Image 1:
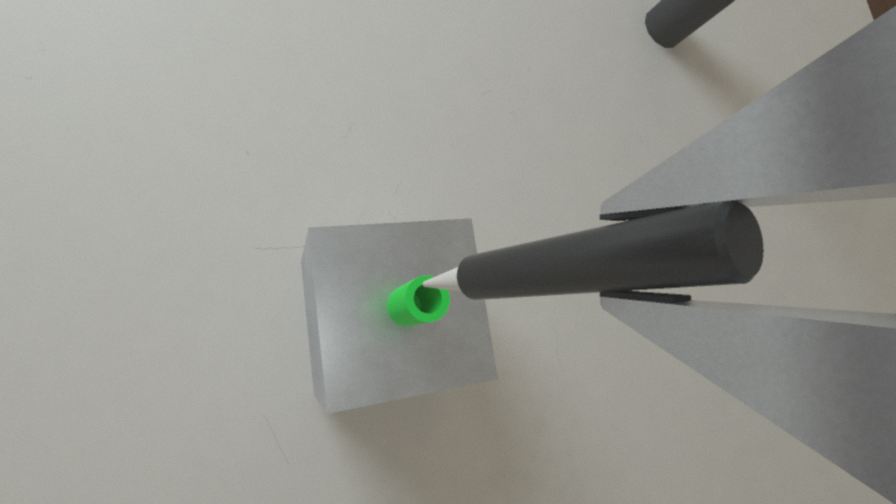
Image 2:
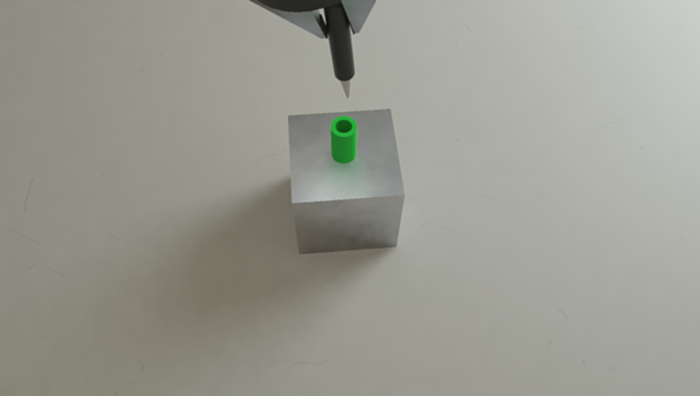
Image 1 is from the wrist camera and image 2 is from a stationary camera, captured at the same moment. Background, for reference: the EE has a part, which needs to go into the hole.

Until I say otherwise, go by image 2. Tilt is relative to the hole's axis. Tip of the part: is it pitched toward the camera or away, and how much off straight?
Away, 11.1°
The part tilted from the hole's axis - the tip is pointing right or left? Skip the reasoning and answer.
Right
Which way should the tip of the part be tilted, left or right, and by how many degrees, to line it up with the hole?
Left, 4.4 degrees
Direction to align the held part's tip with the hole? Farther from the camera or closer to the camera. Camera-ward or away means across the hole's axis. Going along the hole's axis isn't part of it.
Closer
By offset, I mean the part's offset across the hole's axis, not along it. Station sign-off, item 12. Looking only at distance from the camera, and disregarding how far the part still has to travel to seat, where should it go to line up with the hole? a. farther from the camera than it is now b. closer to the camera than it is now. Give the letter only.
b
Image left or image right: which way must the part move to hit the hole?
Image left
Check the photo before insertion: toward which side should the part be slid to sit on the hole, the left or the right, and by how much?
The left, 2.9 mm
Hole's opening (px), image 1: [428, 298]
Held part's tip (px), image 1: [425, 284]
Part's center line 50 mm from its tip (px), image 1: [518, 271]
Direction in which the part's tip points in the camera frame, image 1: [-0.51, 0.12, 0.85]
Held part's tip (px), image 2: [347, 97]
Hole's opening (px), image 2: [343, 126]
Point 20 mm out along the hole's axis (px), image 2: [343, 108]
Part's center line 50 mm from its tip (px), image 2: [342, 55]
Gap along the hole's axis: 22.2 mm
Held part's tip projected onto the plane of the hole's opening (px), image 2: [347, 117]
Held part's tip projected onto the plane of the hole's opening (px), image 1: [408, 291]
